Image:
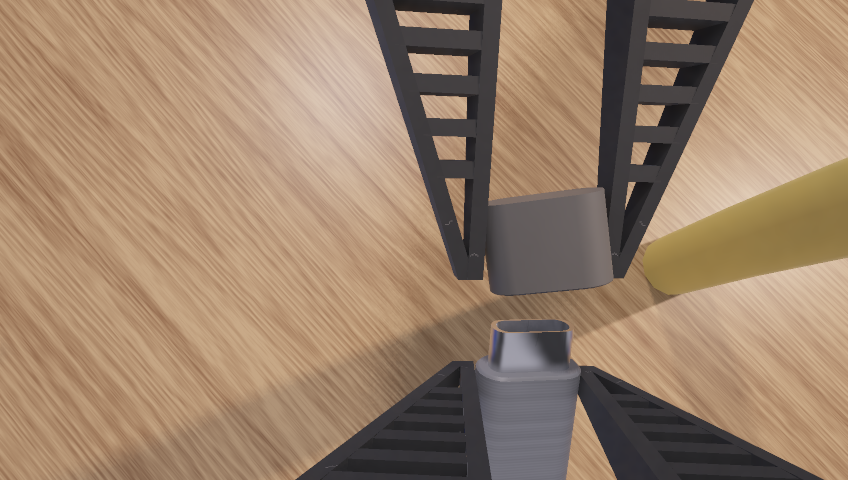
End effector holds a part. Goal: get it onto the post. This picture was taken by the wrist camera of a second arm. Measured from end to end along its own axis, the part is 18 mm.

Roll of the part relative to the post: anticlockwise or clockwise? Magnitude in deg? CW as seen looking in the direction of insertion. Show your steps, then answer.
Across its leading end, its midline runs from (490, 290) to (613, 278)
Matched to the post, that would run from (492, 295) to (606, 274)
So it's rolled about 21° clockwise
Final answer: Clockwise, 21°
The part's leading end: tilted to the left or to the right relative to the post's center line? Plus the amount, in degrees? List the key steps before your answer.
Leading end at (550, 284)
10 mm back along its center line: (544, 235)
If it were straight, that would be at (556, 236)
The difference has a component of 11.6 px to the left
At about 5.24 px/mm, that's 11.6 / 5.24 = 2.2 mm
Its back end leans asin(2.2 / 10) = 13° that way, so its leading end points to the right
Final answer: Right, 13°
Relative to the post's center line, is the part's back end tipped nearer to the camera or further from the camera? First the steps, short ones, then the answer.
Leading end at (550, 284)
10 mm back along its center line: (544, 235)
If it were straight, that would be at (556, 236)
The difference has a component of 1.1 px further from the camera
At about 1.31 px/mm, that's 1.1 / 1.31 = 0.8 mm
Its back end leans asin(0.8 / 10) = 5° that way, so its leading end points nearer to the camera
Final answer: Further
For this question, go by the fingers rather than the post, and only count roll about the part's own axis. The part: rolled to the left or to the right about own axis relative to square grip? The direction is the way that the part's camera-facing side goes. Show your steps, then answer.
Across its leading end, its midline runs from (490, 290) to (613, 278)
Square in the fingers, that would run from (492, 295) to (606, 273)
So it's rolled about 22° to the left
Final answer: Left
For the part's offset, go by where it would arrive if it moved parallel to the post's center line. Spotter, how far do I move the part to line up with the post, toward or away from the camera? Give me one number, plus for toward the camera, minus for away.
-5.7 mm
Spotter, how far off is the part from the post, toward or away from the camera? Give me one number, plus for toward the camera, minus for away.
+5.7 mm
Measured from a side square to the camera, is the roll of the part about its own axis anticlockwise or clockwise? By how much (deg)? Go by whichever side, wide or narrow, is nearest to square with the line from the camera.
Clockwise, 1°
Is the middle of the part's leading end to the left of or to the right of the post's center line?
Right
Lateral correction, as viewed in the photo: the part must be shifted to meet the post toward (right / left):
Left
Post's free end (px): (532, 325)
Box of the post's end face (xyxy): [491, 318, 573, 333]
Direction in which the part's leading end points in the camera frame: [0.15, 0.98, 0.14]
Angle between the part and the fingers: 10°
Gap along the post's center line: 11.7 mm
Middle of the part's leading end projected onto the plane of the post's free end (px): (544, 338)
